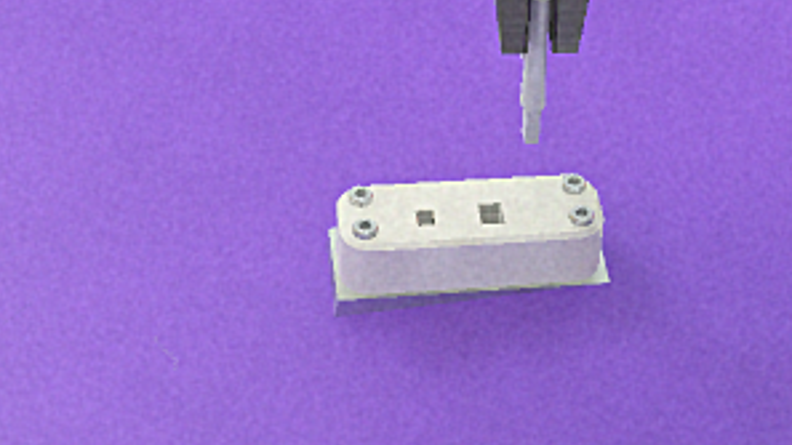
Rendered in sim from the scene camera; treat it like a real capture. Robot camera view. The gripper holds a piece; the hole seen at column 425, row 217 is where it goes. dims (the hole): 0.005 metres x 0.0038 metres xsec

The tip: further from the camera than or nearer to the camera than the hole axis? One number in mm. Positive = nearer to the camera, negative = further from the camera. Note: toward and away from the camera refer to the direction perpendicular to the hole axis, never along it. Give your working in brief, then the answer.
Tip at [530, 137], hole at [425, 217]
Gap along the axis ≈ 13.1 mm
Pushed straight in, it lands at [527, 180]
Its miss has a component of 41.9 px further from the camera
Scale that way ≈ 2.86 px/mm
Offset = 41.9 / 2.86 = 14.7 mm
Answer: -14.7

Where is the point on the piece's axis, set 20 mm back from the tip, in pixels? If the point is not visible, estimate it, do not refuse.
[534, 70]

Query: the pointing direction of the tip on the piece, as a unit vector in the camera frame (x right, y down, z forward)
[-0.07, 0.76, 0.64]

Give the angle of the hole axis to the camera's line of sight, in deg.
48

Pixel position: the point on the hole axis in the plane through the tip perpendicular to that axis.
[427, 173]

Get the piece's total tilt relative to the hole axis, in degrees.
2
